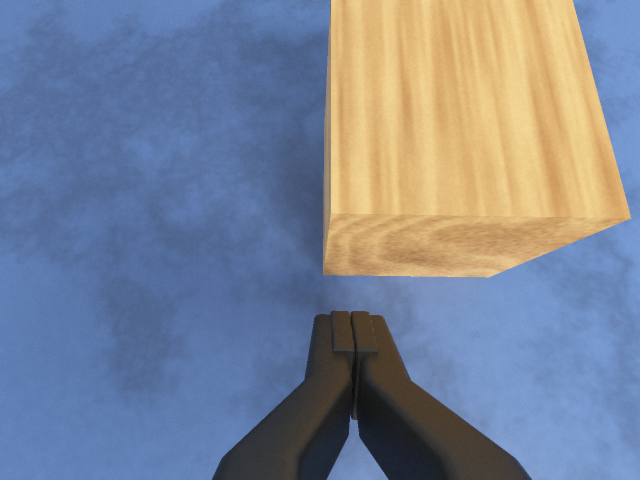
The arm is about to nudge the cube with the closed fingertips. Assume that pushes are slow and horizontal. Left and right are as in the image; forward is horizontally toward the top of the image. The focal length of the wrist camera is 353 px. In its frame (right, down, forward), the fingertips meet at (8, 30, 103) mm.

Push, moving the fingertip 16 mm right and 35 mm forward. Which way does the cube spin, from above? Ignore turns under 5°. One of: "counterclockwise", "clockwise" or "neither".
neither
